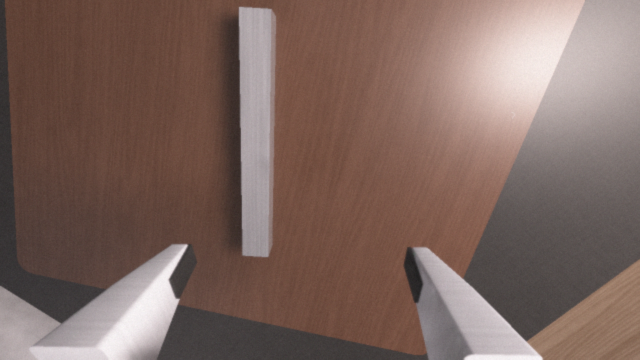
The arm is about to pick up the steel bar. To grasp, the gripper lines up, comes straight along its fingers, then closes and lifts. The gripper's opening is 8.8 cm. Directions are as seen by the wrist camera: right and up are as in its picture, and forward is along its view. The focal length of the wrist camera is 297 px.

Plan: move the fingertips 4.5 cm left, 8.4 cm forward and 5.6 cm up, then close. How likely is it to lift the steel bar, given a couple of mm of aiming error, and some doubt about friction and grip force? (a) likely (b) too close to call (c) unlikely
a
